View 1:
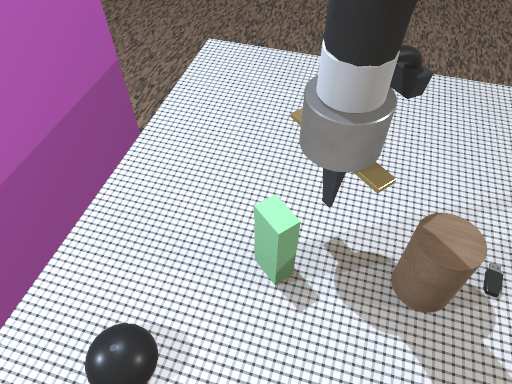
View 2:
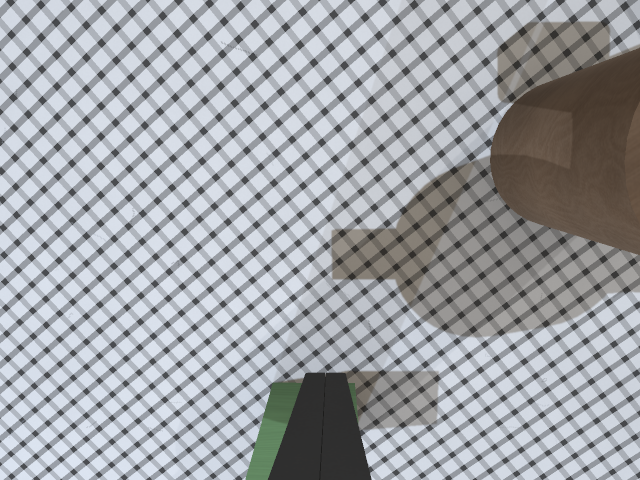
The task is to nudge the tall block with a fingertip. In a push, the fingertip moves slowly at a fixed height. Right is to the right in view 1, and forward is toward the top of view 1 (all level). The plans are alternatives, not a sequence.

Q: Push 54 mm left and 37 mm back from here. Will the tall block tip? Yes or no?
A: Yes

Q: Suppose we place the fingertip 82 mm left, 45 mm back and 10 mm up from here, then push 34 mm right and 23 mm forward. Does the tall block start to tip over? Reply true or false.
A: true

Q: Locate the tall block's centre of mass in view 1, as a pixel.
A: (275, 242)

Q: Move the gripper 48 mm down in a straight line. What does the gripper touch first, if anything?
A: Nothing

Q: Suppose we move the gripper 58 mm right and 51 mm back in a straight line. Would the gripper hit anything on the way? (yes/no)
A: no

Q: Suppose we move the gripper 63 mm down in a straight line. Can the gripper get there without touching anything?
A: Yes.
